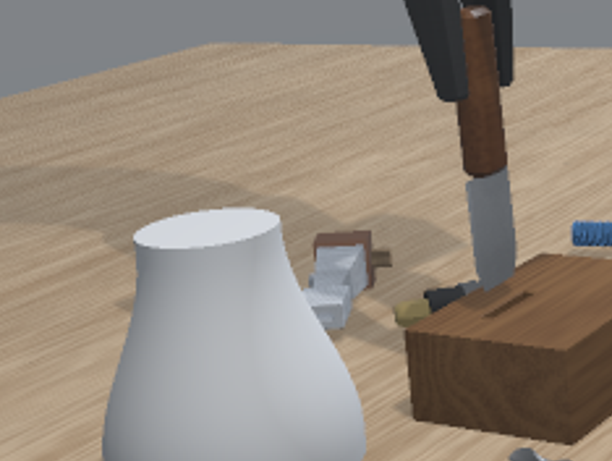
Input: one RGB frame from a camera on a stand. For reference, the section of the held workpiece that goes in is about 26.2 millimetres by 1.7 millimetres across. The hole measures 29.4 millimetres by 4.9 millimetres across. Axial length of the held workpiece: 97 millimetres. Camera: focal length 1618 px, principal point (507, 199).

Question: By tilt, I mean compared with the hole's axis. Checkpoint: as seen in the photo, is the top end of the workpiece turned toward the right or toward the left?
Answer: left

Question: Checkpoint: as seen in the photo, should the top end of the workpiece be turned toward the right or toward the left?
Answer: right

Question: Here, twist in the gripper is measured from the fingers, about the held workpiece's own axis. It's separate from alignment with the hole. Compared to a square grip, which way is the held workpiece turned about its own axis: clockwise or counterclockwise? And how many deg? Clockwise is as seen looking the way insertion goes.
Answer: counterclockwise, 14 deg

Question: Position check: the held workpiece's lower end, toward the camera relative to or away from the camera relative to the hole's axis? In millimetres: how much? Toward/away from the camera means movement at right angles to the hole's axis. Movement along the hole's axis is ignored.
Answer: Hard to tell from this view: somewhere between 5.0 mm toward and 8.0 mm away. I'd look again from closer, or from another side.
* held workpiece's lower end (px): (499, 283)
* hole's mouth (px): (507, 304)
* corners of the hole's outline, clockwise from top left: (480, 316), (523, 291), (534, 292), (491, 318)
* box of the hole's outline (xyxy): [480, 291, 534, 318]
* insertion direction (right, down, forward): [0.08, 0.97, 0.25]
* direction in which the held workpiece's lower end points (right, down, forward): [0.11, 0.97, 0.23]
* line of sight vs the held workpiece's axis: 74 deg
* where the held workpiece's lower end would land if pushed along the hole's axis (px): (501, 303)
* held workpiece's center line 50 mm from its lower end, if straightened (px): (487, 145)
